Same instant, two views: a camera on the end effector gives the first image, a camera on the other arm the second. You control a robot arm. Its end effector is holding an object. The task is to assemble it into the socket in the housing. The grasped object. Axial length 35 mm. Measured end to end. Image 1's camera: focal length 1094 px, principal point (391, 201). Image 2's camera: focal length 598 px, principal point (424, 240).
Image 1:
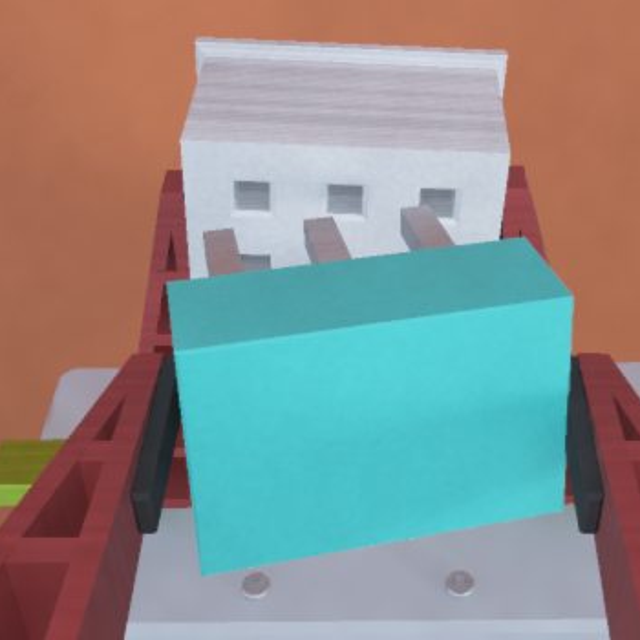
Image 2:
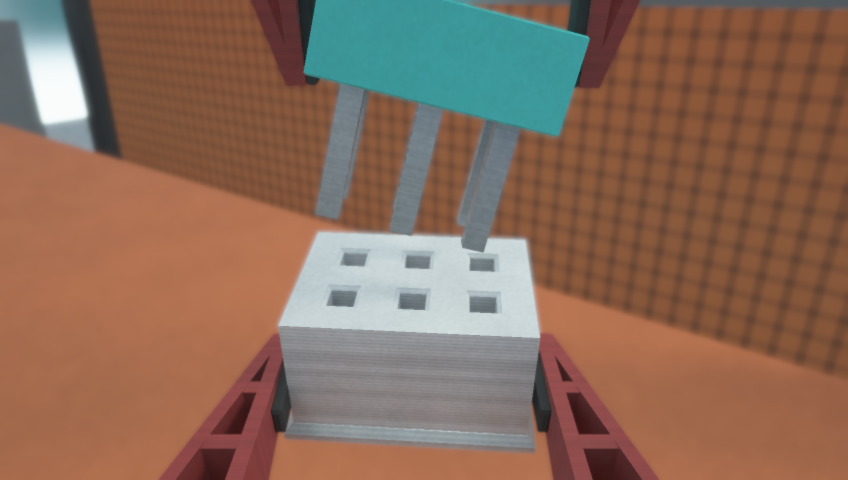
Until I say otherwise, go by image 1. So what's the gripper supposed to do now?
Swing the object's tail end 12° left and 13° away from the camera, pivoting on its leading end. Twist it 3° clockwise, as seen from its tail end. Move the object 2.5 mm right and 2.3 mm away from the camera. Then guide it straight in.

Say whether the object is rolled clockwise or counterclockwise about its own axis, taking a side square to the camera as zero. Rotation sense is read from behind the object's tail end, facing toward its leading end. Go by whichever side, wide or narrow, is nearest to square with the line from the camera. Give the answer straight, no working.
Clockwise

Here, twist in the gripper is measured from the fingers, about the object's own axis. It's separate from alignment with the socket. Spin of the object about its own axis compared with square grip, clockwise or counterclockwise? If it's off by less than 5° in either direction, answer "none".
none
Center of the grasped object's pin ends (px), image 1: (321, 275)
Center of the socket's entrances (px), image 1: (343, 239)
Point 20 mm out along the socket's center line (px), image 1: (337, 343)
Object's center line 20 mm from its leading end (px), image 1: (353, 357)
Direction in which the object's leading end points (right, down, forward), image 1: [-0.23, -0.38, 0.90]
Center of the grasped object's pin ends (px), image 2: (401, 219)
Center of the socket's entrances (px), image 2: (415, 278)
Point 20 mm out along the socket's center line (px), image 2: (414, 175)
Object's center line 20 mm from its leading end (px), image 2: (429, 104)
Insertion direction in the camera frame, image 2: [0.00, 0.85, 0.52]
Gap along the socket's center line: 10.5 mm
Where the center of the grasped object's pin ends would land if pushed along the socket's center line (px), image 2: (402, 269)
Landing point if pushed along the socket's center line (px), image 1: (325, 224)

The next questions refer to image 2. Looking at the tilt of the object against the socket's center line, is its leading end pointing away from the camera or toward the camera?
Toward

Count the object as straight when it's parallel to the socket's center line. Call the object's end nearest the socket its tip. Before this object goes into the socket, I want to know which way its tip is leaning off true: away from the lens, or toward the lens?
Toward the lens

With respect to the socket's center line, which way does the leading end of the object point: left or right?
Left

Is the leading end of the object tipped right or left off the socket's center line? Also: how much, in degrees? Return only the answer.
14° left

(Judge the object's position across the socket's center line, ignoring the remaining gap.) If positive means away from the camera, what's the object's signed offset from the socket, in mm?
+2.6 mm

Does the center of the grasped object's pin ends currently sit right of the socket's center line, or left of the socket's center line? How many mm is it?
2.2 mm left
